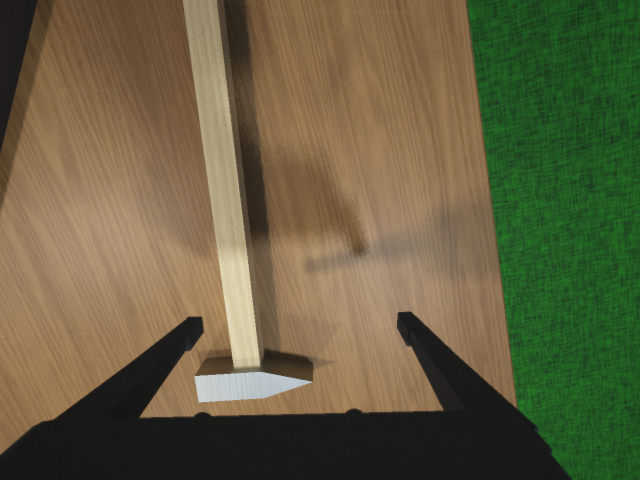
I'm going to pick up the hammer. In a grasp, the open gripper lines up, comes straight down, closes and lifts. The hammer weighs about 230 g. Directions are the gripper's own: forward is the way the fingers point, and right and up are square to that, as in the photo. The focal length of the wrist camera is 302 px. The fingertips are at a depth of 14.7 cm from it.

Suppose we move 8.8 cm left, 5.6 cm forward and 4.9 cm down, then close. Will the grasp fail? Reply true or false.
true
